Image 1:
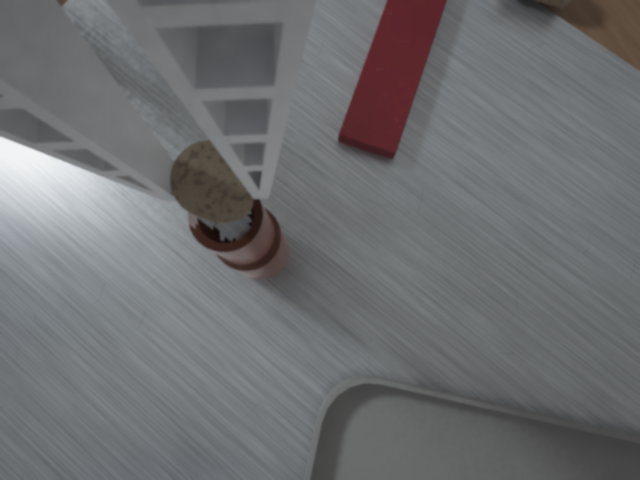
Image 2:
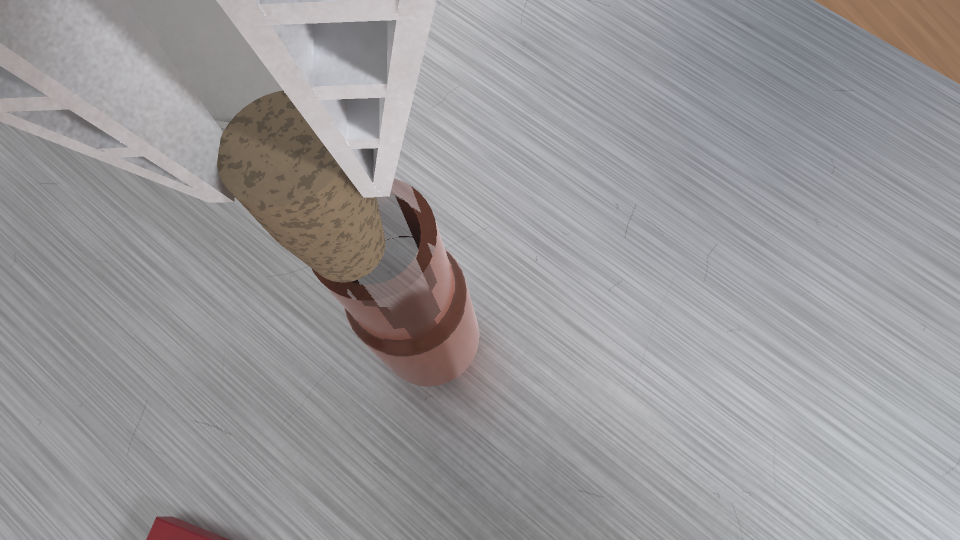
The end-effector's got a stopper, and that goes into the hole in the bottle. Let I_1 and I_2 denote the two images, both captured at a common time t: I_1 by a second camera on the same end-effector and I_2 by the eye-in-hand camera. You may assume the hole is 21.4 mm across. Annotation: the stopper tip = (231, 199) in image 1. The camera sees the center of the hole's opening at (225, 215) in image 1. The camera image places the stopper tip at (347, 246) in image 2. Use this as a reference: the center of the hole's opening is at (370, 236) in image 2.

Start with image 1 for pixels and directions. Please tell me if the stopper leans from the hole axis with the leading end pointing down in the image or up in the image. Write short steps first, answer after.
Leading end at (231, 199)
30 mm back along its center line: (215, 183)
If it were straight, that would be at (210, 173)
The difference has a component of 10.5 px down in the image
At about 3.27 px/mm, that's 10.5 / 3.27 = 3.2 mm
Its tail end leans asin(3.2 / 30) = 6° that way, so its leading end points up in the image
Answer: Up

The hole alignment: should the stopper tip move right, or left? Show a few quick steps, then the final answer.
Leading end at (231, 199), hole at (225, 215)
Gap along the axis ≈ 5.9 mm
Pushed straight in, it lands at (234, 204)
Its miss has a component of 9.0 px right
Scale that way ≈ 2.65 px/mm
Offset = 9.0 / 2.65 = 3.4 mm
Answer: Left

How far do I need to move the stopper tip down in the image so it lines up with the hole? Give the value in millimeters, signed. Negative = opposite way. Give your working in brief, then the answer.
Leading end at (231, 199), hole at (225, 215)
Gap along the axis ≈ 5.9 mm
Pushed straight in, it lands at (234, 204)
Its miss has a component of 11.1 px up in the image
Scale that way ≈ 2.58 px/mm
Offset = 11.1 / 2.58 = 4.3 mm
Answer: 4.3

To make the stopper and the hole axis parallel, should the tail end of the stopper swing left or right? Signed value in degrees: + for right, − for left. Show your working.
Leading end at (231, 199)
30 mm back along its center line: (215, 183)
If it were straight, that would be at (210, 173)
The difference has a component of 5.0 px right
At about 3.4 px/mm, that's 5.0 / 3.4 = 1.5 mm
Its tail end leans asin(1.5 / 30) = 3° that way, so its leading end points left
Answer: -3
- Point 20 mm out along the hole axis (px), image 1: (211, 201)
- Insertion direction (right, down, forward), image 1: [0.00, 0.17, 0.99]
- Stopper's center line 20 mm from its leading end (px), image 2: (316, 198)
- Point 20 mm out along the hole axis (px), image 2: (348, 199)
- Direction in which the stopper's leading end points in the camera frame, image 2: [0.11, 0.40, 0.91]
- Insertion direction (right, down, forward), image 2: [0.06, 0.30, 0.95]
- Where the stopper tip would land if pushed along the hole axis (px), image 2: (353, 255)
